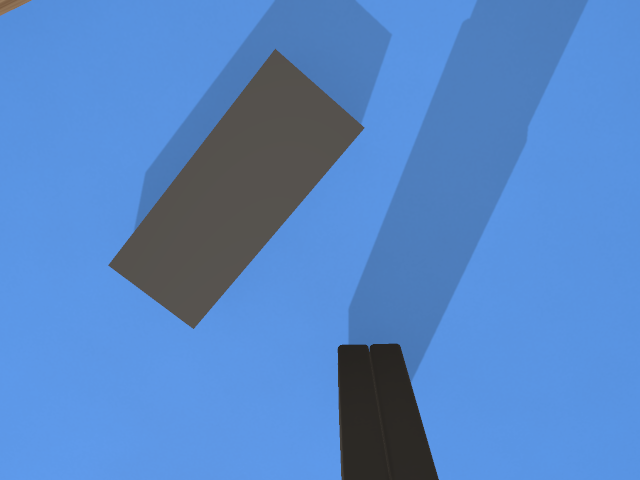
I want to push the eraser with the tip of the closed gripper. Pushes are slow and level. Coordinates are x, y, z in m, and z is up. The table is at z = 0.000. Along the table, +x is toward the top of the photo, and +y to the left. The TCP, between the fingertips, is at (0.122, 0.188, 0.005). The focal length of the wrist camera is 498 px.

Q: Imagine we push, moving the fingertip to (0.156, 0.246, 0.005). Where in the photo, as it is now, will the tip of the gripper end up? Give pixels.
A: (123, 251)

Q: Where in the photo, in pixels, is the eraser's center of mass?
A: (236, 194)

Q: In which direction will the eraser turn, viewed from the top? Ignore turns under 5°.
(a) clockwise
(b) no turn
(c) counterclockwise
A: a

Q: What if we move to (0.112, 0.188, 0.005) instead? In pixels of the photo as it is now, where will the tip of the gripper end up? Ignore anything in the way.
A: (368, 420)
